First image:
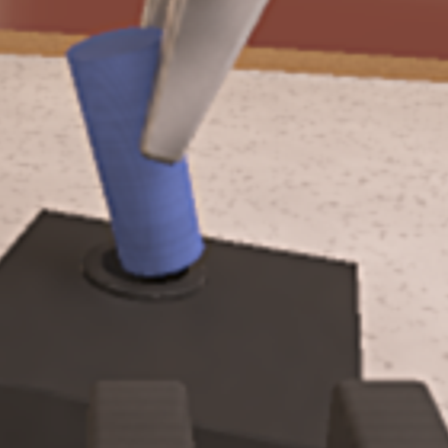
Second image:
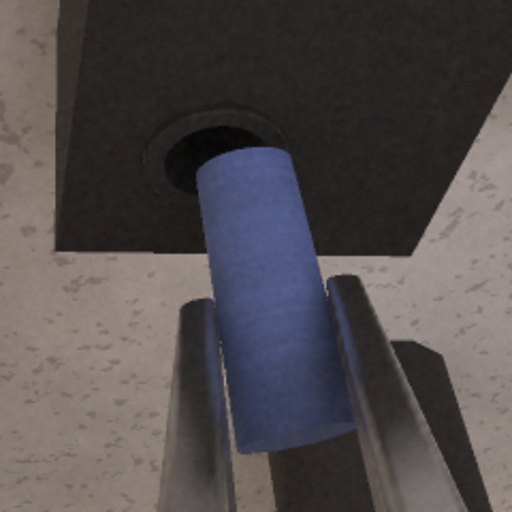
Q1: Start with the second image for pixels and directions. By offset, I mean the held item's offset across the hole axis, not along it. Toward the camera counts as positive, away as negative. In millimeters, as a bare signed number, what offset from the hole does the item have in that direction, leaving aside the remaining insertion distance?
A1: 2

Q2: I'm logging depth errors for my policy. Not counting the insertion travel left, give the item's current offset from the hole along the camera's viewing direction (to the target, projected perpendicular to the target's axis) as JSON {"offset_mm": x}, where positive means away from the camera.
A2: {"offset_mm": -2}

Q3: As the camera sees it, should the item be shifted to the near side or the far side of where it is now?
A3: the far side

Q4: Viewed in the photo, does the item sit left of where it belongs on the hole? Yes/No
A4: No

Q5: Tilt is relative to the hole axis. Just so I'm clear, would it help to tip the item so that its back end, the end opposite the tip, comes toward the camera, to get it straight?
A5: Yes

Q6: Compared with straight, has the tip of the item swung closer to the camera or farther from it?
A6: closer

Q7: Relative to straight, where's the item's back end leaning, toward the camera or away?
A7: It's leaning away from the camera.
